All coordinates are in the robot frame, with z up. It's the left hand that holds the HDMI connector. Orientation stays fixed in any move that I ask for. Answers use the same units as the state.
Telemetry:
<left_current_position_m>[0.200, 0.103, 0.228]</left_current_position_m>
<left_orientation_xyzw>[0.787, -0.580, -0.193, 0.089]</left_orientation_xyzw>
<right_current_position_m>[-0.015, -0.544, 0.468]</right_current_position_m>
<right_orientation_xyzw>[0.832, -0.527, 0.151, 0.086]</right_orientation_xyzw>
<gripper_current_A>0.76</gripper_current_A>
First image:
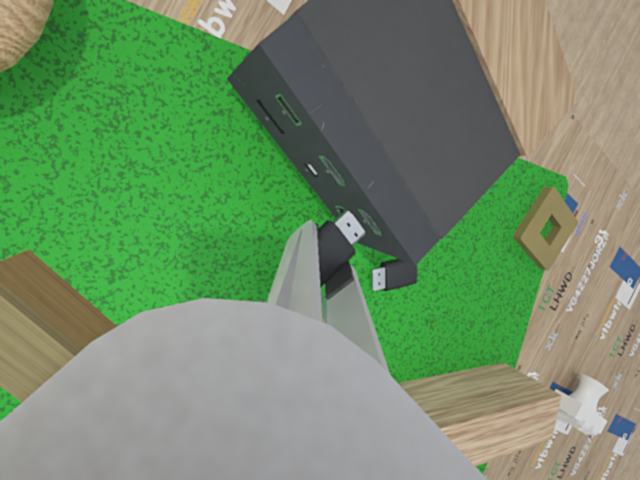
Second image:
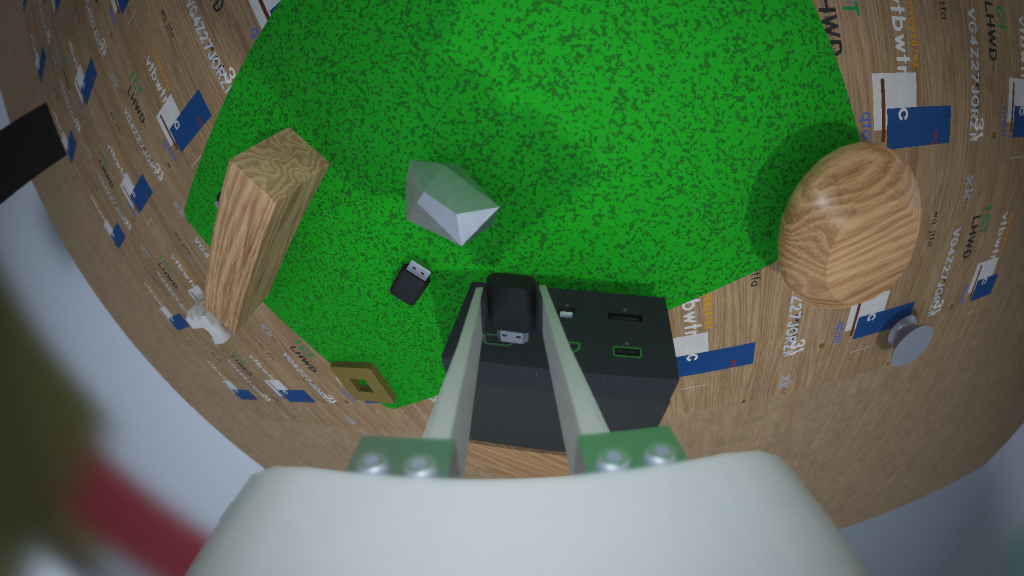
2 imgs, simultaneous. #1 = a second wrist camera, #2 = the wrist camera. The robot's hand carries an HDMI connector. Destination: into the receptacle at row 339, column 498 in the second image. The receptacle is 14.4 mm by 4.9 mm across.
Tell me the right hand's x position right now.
-0.015 m
